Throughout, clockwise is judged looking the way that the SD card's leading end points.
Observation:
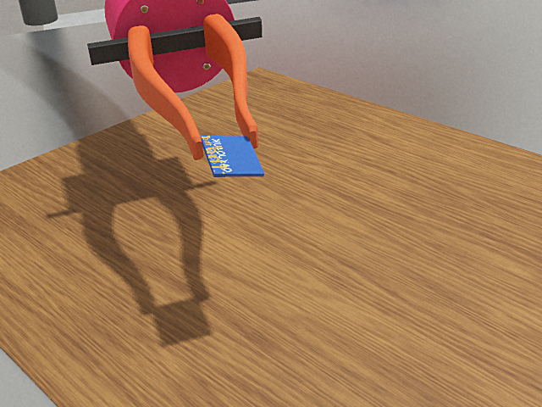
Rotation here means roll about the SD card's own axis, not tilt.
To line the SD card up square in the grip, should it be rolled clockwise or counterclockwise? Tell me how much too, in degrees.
clockwise, 13 deg
